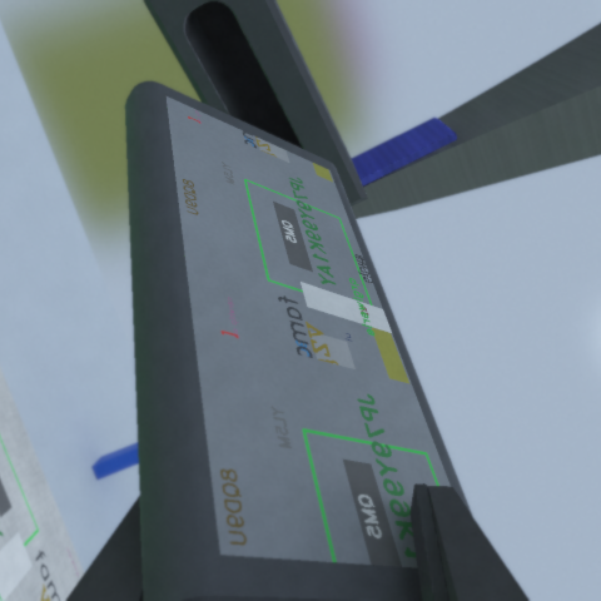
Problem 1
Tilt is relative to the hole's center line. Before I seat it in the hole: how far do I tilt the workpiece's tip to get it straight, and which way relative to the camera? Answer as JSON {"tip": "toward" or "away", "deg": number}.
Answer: {"tip": "away", "deg": 16}
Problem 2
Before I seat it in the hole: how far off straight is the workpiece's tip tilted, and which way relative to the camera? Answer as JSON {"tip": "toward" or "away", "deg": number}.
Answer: {"tip": "toward", "deg": 16}
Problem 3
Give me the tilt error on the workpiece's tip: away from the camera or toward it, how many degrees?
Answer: Toward the camera, 16°
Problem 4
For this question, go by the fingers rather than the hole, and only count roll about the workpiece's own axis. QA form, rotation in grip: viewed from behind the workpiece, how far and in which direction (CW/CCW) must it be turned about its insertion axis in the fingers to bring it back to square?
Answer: 33° CCW
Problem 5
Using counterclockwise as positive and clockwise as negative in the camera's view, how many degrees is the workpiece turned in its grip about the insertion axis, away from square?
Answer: -33°
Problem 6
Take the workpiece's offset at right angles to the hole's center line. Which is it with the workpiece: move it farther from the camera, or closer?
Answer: Move it closer to the camera, 2 mm.
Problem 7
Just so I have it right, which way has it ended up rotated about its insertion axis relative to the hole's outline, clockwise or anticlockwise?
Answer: Anticlockwise
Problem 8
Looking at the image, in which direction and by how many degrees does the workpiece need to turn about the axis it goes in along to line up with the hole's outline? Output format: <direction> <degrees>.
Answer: clockwise 32
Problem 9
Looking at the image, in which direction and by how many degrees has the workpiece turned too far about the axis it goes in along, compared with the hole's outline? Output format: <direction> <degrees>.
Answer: counterclockwise 32
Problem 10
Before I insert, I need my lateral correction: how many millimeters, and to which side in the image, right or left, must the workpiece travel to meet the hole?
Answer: 4 mm, right
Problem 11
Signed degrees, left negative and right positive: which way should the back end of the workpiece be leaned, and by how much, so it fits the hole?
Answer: -7°
